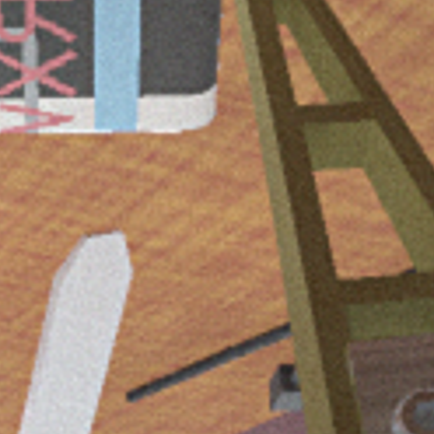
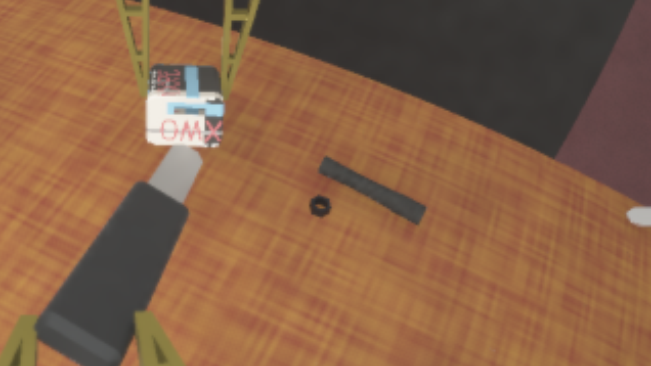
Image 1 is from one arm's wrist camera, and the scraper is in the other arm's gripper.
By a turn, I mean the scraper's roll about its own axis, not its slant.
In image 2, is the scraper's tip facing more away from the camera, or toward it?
away

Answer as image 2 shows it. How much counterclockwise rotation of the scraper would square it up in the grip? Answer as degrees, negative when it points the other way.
27

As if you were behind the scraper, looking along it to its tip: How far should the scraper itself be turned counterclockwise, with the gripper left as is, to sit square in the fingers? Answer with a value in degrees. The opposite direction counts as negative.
27

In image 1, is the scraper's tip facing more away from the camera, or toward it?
toward
